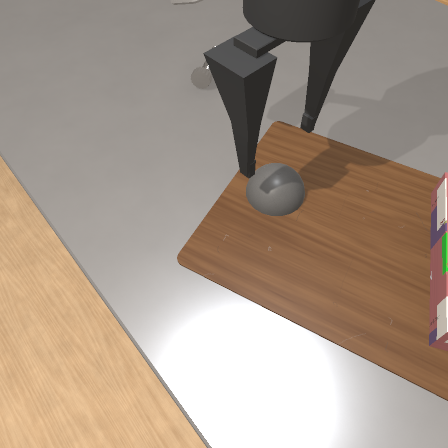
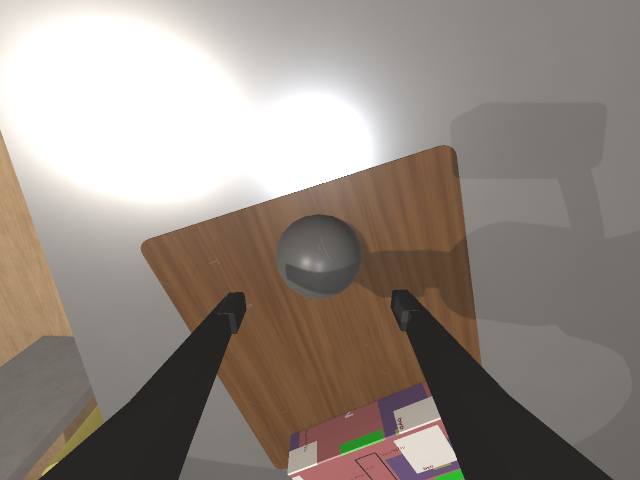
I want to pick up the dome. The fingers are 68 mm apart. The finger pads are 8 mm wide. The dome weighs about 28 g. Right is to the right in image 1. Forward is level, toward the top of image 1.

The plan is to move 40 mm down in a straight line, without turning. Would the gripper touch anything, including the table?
No.
